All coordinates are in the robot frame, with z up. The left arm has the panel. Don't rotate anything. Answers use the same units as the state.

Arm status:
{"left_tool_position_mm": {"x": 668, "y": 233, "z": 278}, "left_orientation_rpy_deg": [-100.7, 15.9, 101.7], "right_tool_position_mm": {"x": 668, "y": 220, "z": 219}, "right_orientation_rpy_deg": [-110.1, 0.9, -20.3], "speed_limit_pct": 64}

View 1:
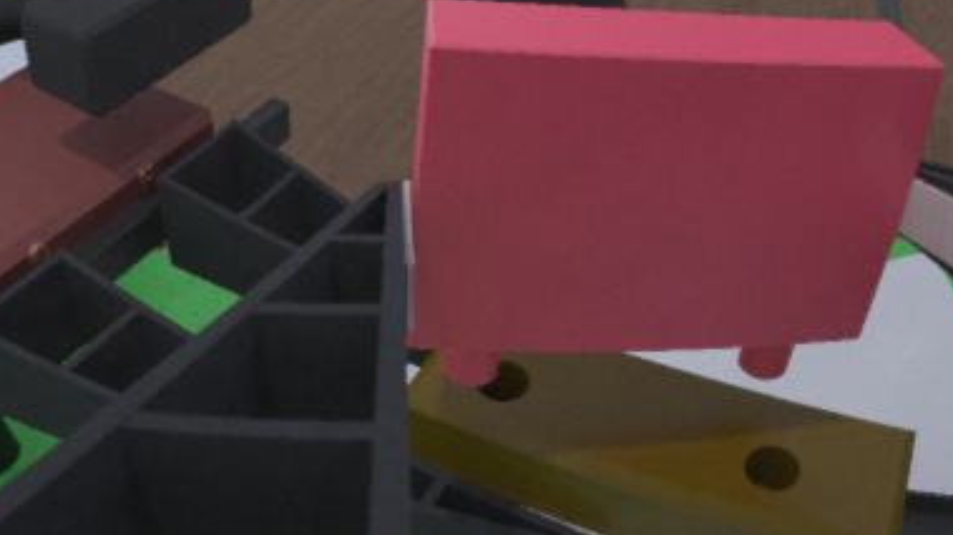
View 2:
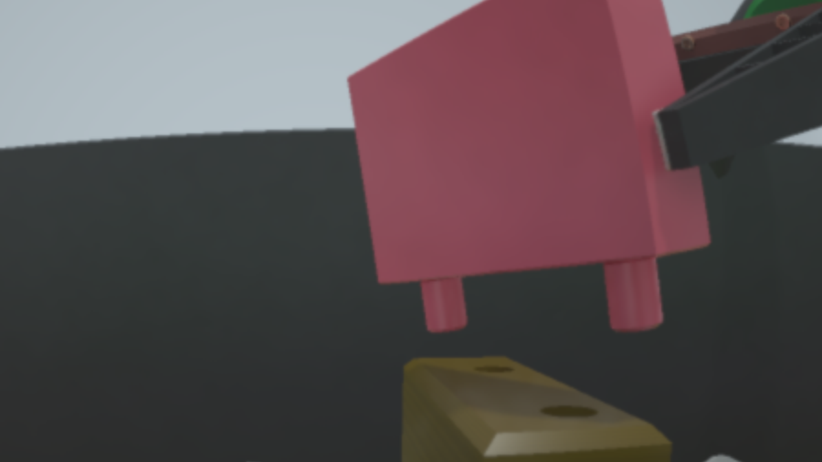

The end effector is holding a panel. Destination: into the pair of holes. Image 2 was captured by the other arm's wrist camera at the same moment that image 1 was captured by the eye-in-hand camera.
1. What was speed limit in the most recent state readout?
64%
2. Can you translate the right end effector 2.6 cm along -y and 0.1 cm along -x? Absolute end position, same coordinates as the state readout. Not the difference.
{"x": 667, "y": 194, "z": 219}
